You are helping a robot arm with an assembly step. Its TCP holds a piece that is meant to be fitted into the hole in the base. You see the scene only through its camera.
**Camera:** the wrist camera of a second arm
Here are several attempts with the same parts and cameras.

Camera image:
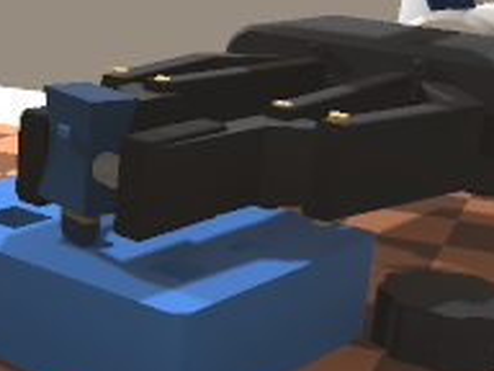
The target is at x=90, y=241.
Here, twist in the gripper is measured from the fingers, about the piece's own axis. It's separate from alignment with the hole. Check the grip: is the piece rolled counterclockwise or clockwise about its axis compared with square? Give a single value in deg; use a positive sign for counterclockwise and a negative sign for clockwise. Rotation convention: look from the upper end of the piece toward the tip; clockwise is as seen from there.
-13

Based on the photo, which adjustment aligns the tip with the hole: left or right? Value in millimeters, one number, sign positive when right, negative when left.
2.8

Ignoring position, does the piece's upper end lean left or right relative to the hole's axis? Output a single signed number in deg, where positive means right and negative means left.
2
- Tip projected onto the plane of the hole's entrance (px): x=78, y=242
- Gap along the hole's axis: 0.3 mm

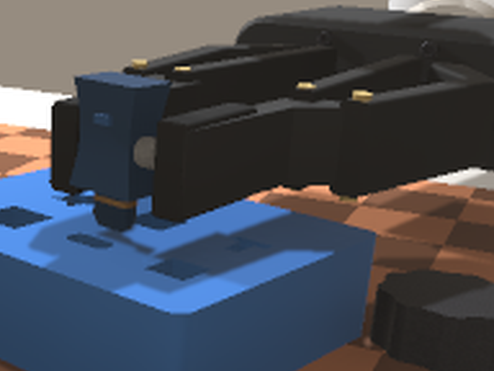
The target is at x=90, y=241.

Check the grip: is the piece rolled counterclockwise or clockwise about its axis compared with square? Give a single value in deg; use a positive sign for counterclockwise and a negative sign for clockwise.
-4

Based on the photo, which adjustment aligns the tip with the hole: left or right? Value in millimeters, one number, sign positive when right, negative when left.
-5.4

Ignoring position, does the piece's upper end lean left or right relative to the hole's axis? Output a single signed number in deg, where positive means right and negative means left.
0
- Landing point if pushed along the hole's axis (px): x=113, y=233
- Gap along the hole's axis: 1.8 mm

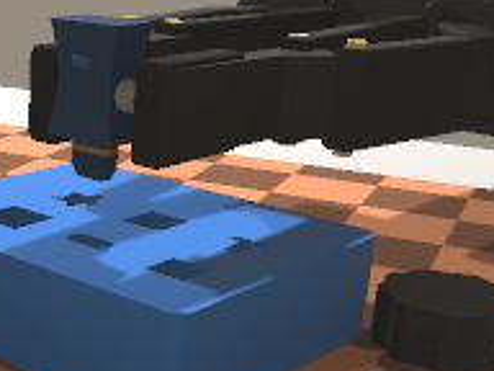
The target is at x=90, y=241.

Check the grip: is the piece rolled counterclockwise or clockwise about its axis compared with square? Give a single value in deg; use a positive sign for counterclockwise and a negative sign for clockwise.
0

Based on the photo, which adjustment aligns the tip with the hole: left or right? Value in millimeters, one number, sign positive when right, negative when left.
0.0

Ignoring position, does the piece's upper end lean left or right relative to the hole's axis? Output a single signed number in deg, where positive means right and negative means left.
0
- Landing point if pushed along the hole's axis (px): x=90, y=241
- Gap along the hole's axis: 16.0 mm
